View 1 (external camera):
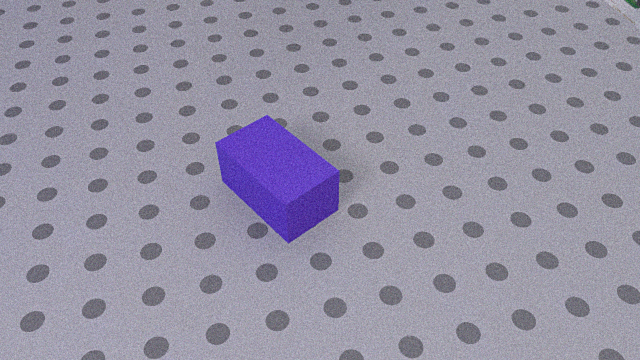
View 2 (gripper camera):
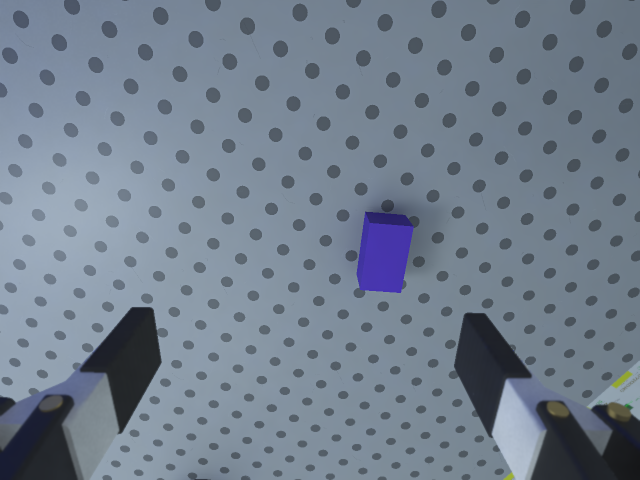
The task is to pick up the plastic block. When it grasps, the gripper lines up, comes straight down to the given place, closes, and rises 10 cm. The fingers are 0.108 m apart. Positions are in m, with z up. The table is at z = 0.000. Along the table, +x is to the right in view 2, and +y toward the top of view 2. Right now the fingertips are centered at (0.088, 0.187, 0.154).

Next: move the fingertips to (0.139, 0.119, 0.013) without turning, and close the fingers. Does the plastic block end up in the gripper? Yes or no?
No

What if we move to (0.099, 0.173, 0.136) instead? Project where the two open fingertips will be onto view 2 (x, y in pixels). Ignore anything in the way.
(206, 338) and (464, 342)

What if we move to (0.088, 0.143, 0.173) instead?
(156, 473) and (460, 476)

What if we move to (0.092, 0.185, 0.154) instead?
(169, 341) and (466, 346)

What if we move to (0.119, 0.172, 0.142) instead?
(252, 349) and (516, 353)

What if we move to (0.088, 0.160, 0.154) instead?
(169, 396) and (448, 399)

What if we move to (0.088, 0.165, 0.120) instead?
(194, 331) and (426, 335)

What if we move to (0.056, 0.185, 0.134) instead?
(98, 311) and (362, 315)
